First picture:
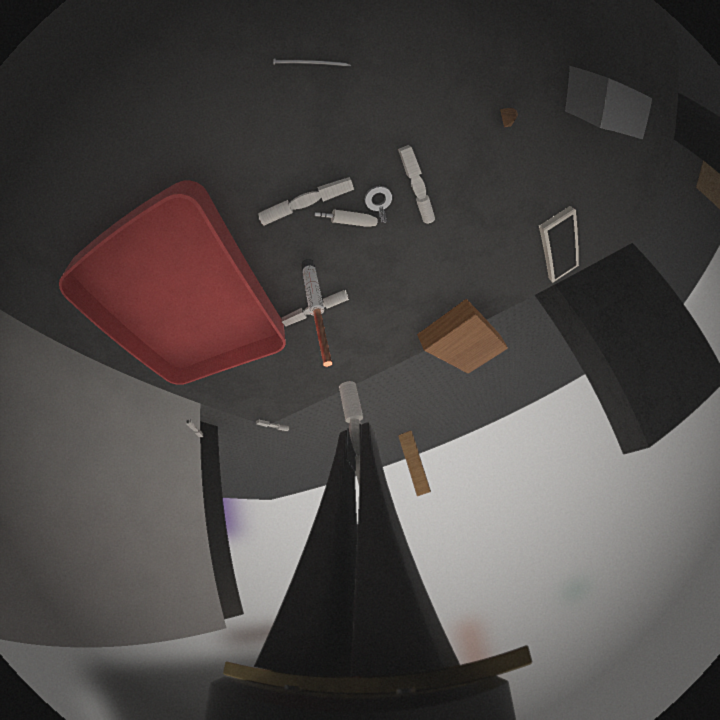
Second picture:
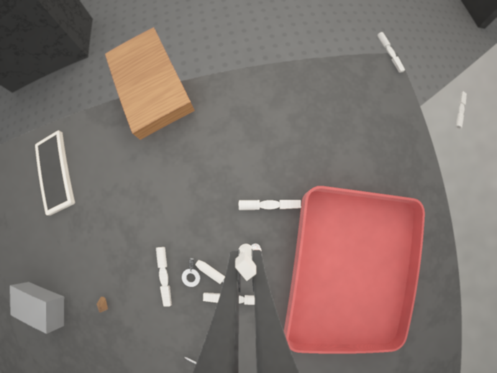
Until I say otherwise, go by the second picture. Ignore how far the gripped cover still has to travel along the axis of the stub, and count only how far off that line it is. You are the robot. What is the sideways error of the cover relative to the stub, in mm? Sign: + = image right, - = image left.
-7 mm
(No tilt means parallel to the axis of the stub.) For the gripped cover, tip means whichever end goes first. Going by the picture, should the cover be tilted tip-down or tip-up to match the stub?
tip-down
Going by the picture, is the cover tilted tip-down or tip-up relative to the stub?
tip-up
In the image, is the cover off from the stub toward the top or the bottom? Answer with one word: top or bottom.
top
